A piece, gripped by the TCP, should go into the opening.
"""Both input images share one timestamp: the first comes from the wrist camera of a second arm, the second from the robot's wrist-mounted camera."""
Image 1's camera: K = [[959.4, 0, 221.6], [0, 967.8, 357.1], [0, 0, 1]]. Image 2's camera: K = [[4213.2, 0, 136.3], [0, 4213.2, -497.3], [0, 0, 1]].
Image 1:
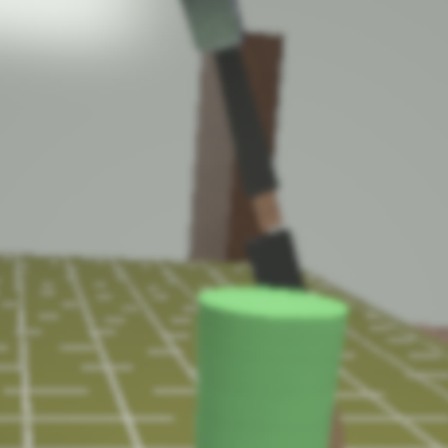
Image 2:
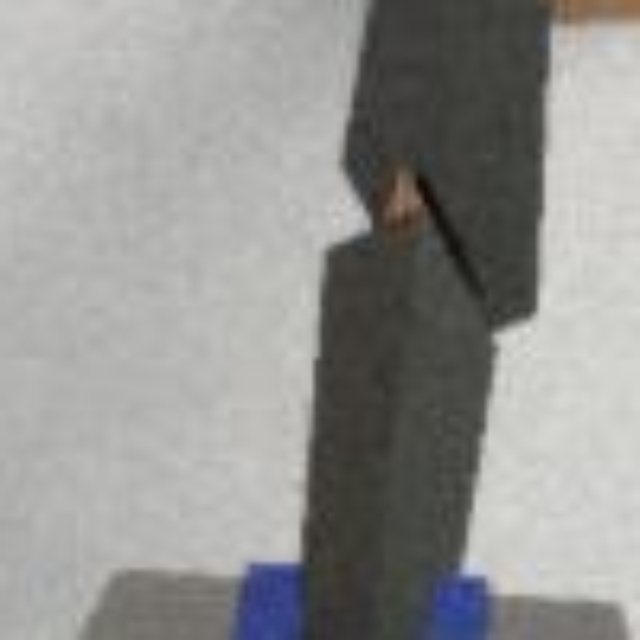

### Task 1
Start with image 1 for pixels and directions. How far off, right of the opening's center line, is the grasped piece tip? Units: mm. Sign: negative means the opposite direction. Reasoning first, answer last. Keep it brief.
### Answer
Tip at x=271, y=227, opening at x=267, y=236
Gap along the axis ≈ 1.5 mm
Pushed straight in, it lands at x=273, y=233
Its miss has a component of 6.3 px right
Scale that way ≈ 4.49 px/mm
Offset = 6.3 / 4.49 = 1.4 mm
Answer: 1.4

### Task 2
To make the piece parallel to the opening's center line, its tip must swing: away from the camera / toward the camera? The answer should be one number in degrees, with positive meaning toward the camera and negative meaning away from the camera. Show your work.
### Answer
If it were straight, the piece would be seen about 76° from end-on
It's seen about 76° from end-on
Its rear end leans 76 - 76 = 0°
Answer: 0

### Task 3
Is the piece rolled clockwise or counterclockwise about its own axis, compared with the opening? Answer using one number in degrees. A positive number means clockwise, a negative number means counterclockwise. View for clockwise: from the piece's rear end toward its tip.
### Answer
-1

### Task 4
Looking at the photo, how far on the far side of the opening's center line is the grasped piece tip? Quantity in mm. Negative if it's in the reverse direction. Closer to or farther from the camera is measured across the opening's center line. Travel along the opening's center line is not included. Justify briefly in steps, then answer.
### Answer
Image 1: tip at x=271, y=227, opening at x=267, y=236
Image 2: tip at x=420, y=223, opening at x=439, y=240
Let g be the gap along the axis, d the offset away from image 1's camera, and s the offset to the right in image 1
s ≈ 1.4 mm
In image 1 it looks 1.6 mm out along the axis: 0.97 g + 0.25 d = 1.6
In image 2 it looks -0.9 mm across the axis (right is positive): -0.99 d - 0.16 s = -0.9
Solving: g = 1.5 mm, d = 0.7 mm
Answer: 0.7

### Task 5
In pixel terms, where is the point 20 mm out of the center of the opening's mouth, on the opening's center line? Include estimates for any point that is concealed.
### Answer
x=244, y=148

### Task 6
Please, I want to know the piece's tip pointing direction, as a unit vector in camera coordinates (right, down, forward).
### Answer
[0.27, 0.90, 0.36]

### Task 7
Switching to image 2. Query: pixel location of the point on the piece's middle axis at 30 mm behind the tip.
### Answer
x=382, y=541

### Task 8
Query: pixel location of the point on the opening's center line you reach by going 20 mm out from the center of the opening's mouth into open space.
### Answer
x=417, y=439

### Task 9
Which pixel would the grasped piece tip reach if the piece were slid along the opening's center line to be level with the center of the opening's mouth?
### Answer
x=421, y=210

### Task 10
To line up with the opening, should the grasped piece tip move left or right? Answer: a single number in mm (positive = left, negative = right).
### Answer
-0.9

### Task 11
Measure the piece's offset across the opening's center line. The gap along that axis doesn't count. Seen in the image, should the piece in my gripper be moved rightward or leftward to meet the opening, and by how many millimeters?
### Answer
Rightward, 0.9 mm
